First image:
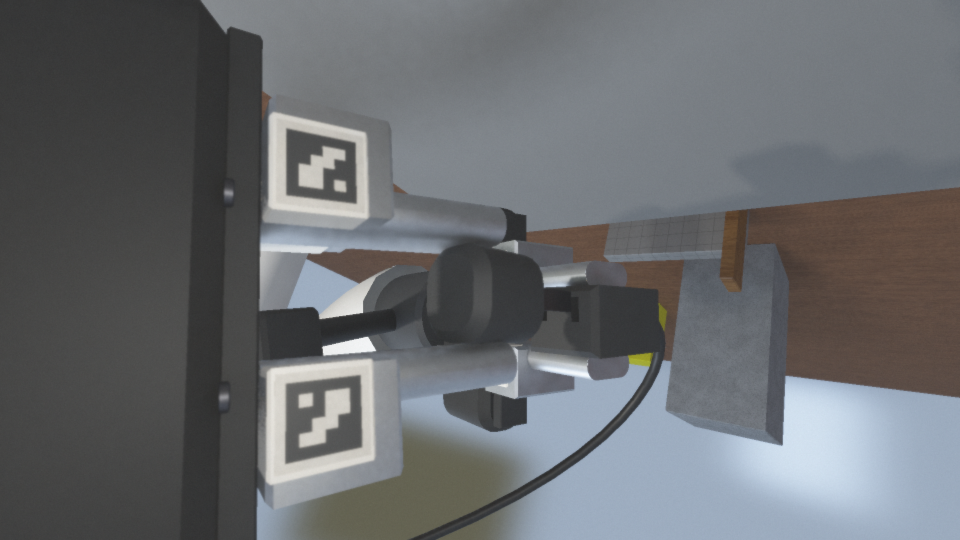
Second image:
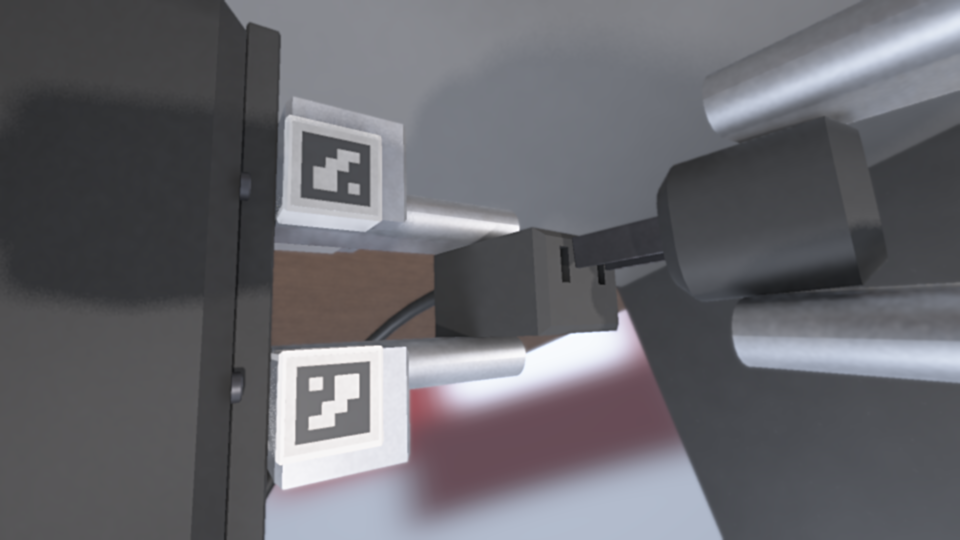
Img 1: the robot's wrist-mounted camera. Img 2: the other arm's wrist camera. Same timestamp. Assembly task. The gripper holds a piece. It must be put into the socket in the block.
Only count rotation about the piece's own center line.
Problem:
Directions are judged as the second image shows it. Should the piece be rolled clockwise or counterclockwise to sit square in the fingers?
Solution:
counterclockwise

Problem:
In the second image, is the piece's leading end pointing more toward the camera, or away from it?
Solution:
away
